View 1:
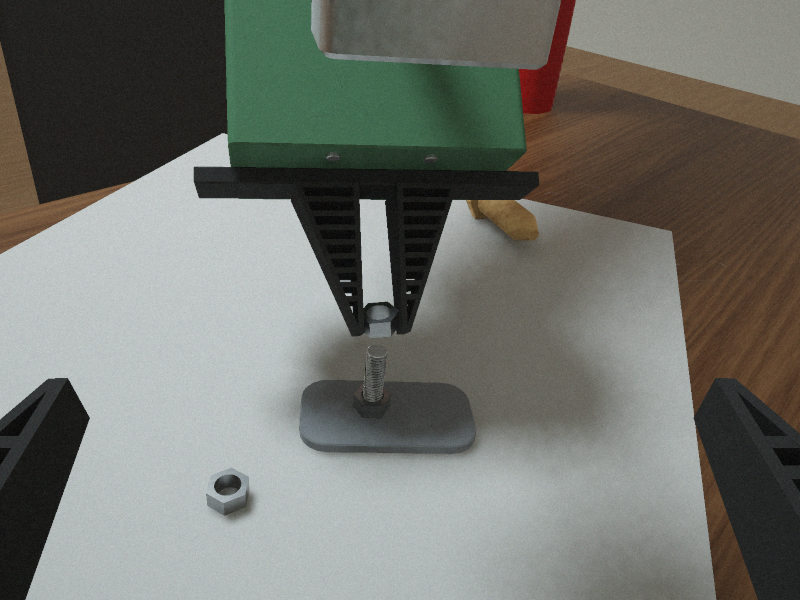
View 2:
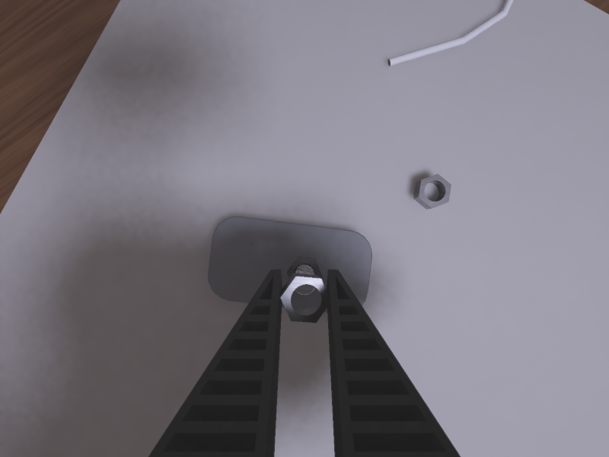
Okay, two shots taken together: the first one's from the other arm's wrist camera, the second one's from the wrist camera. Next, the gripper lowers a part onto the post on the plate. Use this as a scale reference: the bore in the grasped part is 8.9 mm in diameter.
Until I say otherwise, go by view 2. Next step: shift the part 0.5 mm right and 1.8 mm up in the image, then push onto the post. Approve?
Not yet. Swing the part's tail end 8.2° left, pivoting on its leading end. Then make that move, and push it straight on.
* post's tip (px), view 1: [377, 350]
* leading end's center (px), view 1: [379, 327]
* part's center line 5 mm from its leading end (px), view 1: [379, 316]
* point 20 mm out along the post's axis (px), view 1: [381, 306]
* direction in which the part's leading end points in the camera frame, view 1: [0.05, 0.82, 0.57]
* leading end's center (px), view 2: [302, 294]
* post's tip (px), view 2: [304, 283]
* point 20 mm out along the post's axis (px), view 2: [304, 296]
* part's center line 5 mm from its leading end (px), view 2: [305, 298]
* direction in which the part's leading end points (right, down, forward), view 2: [-0.14, -0.01, 0.99]
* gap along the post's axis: 9.6 mm
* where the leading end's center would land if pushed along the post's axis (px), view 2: [303, 288]
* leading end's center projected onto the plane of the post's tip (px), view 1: [377, 347]
